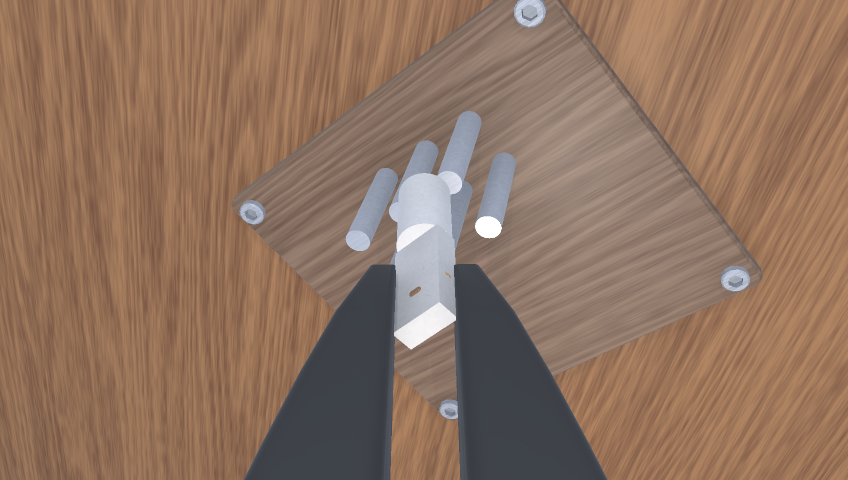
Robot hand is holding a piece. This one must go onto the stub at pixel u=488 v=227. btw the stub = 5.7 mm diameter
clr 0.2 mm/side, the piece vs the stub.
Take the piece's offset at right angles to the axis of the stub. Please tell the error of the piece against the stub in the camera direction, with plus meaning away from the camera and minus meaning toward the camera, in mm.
-4.0 mm
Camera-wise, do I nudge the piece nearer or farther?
farther
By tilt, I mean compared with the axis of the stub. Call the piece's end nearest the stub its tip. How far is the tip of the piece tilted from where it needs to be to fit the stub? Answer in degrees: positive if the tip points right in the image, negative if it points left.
-11°
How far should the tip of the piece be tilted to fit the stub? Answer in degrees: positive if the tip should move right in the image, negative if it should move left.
+11°
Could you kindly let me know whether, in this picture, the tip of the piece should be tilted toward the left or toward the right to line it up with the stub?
The tip should be tilted toward the right.
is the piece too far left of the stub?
yes
